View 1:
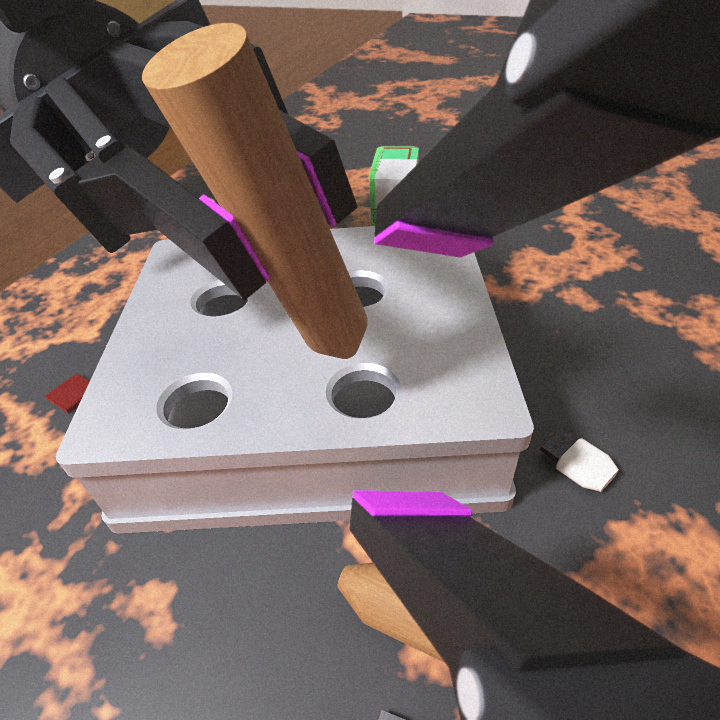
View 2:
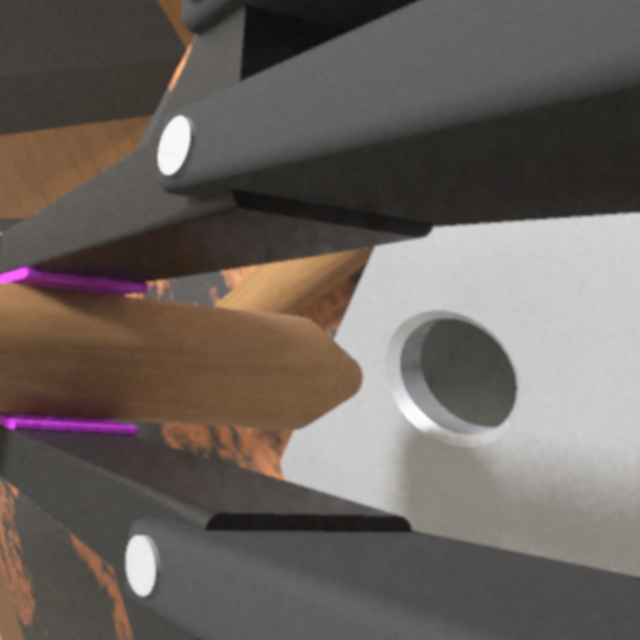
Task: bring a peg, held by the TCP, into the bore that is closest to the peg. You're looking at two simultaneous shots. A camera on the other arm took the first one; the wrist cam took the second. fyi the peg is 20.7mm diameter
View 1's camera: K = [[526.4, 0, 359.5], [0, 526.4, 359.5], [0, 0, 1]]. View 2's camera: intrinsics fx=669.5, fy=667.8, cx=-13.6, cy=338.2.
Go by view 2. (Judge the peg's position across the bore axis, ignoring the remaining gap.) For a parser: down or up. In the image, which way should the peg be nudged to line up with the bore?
down
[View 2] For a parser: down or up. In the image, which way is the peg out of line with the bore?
up
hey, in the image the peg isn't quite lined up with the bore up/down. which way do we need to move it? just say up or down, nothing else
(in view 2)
down
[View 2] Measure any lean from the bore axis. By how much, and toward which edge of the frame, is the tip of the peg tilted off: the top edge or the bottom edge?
17° toward the bottom edge
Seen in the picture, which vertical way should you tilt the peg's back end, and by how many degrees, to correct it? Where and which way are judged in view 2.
Down, 17°
